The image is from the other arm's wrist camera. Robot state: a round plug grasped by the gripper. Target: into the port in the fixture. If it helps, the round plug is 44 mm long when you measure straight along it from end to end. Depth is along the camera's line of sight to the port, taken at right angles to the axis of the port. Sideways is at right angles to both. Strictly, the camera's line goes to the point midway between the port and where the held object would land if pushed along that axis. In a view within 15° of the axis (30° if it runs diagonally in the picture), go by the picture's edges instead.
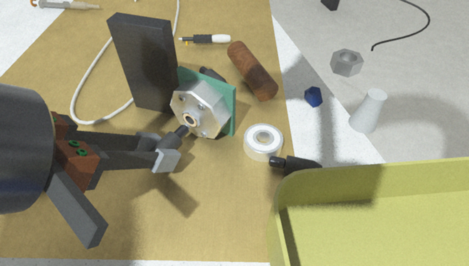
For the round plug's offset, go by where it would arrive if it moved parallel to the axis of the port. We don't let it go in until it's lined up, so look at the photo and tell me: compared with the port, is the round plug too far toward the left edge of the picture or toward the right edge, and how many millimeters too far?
Toward the right edge, 2.2 mm
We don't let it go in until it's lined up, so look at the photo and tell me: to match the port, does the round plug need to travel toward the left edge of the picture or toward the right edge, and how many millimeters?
Toward the left edge, 2.2 mm
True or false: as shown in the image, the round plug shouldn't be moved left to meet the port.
False
